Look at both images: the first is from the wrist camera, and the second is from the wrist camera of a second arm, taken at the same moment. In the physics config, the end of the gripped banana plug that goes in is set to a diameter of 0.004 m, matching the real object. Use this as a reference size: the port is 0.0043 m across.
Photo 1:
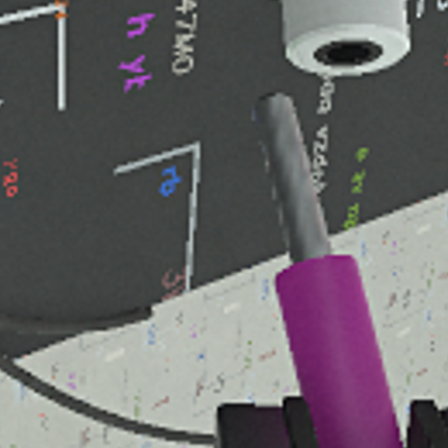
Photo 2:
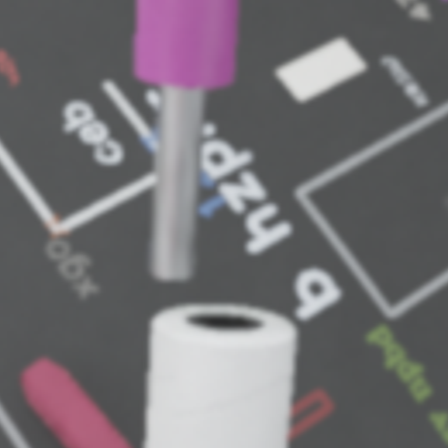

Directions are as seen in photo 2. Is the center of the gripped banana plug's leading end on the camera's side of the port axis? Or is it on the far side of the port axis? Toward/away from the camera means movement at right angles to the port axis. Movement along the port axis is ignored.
Far side
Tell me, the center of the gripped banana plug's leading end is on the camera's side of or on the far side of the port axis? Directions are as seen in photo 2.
Far side
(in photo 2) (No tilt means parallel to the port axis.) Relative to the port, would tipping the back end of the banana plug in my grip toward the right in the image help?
No
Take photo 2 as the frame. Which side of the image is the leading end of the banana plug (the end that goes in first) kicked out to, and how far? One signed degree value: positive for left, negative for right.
2°
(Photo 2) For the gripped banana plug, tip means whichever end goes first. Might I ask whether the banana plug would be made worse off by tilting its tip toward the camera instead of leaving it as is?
No
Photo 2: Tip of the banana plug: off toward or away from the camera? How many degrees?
Away, 11°
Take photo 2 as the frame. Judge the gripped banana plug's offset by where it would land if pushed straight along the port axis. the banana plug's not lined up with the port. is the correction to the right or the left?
to the right
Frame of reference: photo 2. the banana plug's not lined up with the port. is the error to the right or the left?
to the left
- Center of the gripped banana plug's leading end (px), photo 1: (270, 100)
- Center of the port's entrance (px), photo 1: (348, 53)
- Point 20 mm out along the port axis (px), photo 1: (366, 264)
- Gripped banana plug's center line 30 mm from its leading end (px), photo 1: (345, 395)
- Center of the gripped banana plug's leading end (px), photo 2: (171, 277)
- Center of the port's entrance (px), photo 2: (224, 322)
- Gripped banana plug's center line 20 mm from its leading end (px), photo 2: (185, 51)
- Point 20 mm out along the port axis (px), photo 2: (235, 69)
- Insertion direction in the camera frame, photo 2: [0.00, 0.95, 0.32]
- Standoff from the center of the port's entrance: 1.4 mm
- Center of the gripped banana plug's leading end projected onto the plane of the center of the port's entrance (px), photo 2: (170, 293)
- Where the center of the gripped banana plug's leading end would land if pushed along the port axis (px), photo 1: (269, 86)
